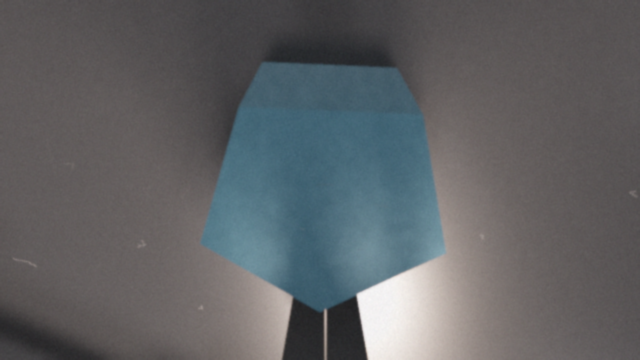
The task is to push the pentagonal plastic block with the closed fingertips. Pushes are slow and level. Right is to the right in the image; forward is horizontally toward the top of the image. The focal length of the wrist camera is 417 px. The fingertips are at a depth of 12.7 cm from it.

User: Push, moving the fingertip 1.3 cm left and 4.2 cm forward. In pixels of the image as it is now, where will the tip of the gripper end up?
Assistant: (273, 205)

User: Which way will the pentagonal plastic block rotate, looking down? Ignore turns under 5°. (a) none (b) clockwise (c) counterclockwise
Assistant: b

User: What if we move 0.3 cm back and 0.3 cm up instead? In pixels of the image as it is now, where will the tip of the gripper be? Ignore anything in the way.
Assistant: (326, 336)
